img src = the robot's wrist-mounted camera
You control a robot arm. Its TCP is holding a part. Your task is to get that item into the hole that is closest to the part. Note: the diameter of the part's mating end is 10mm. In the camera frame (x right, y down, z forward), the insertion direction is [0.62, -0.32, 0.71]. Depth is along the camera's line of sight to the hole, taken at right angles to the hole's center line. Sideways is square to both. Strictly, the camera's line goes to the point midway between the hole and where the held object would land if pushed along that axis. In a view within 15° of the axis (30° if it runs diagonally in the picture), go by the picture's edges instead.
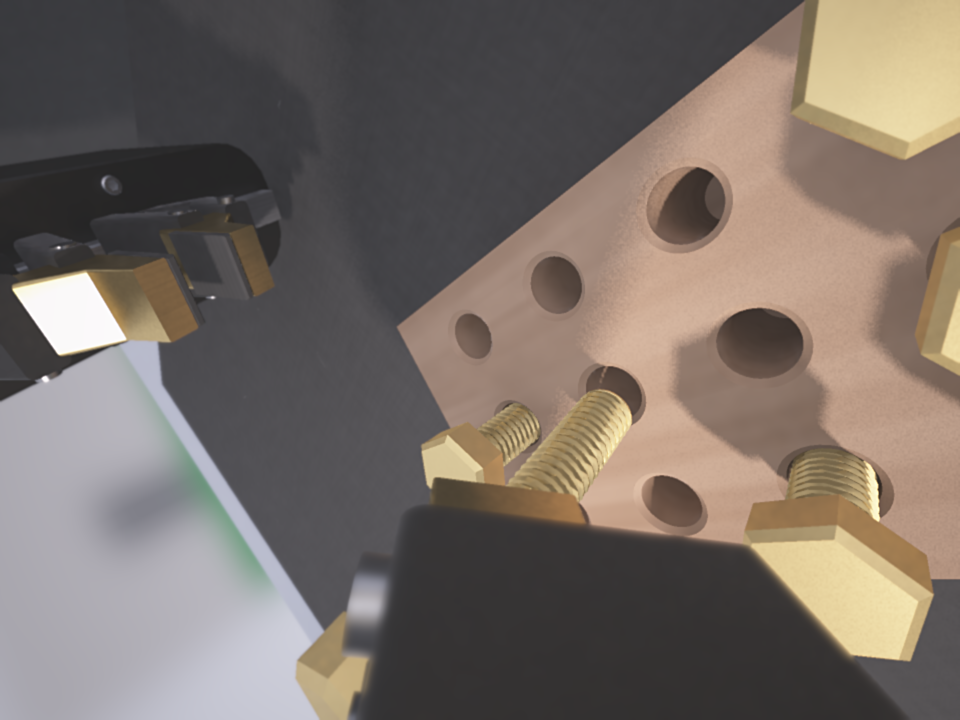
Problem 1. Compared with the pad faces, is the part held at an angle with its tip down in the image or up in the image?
up
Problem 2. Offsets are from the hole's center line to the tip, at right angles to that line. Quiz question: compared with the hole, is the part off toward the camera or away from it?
Away from it
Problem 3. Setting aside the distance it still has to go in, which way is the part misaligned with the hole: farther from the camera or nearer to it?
Farther
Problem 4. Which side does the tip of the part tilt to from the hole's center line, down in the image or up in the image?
up
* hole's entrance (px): x=610, y=395
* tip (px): x=606, y=411
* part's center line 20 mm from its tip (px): x=554, y=478
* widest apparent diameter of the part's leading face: 54 px
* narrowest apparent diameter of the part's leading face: 40 px
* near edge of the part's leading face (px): x=621, y=397
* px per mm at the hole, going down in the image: 5.6
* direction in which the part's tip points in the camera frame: [0.59, -0.43, 0.68]
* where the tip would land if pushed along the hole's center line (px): x=610, y=406
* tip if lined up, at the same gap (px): x=605, y=399
